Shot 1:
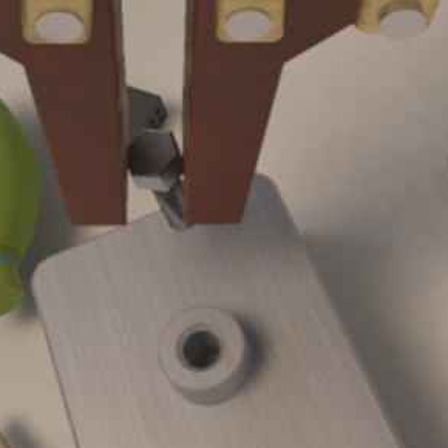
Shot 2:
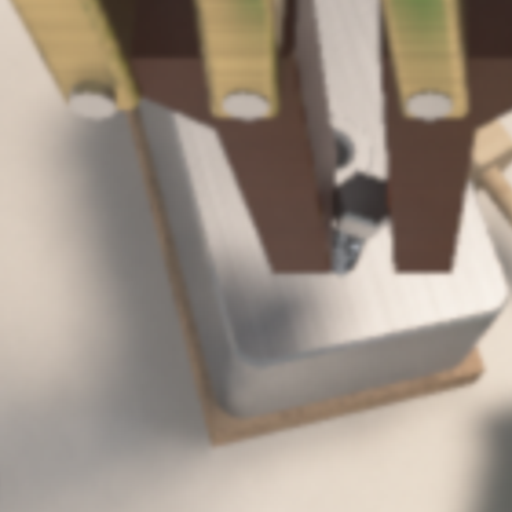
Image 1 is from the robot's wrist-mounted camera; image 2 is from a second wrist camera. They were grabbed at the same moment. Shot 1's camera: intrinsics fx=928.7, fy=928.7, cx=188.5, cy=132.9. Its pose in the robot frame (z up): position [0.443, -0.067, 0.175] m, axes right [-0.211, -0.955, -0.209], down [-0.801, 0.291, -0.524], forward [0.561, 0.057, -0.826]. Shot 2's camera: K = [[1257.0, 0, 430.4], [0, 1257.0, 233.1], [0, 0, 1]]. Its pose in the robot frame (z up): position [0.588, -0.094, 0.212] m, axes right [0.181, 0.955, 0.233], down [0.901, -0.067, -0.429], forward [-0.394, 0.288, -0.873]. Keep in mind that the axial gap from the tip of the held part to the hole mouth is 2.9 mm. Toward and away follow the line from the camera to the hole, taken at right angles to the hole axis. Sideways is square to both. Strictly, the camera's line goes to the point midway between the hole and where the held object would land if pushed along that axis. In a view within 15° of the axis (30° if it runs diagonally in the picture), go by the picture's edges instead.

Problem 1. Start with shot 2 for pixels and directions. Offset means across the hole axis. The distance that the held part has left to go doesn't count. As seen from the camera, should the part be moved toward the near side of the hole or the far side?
far

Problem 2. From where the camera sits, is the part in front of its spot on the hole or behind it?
in front
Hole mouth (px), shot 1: (200,346)
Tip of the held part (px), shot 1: (182,218)
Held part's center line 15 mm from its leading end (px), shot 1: (161,173)
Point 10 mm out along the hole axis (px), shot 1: (186,323)
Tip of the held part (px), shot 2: (339,261)
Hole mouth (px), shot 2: (331,149)
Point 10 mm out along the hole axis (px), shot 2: (342,117)
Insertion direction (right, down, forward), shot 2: [-0.23, 0.43, 0.87]
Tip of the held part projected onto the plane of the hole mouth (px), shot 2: (336,269)
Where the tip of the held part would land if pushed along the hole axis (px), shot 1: (186,226)

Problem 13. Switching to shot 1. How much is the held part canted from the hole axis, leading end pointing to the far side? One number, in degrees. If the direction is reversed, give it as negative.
0
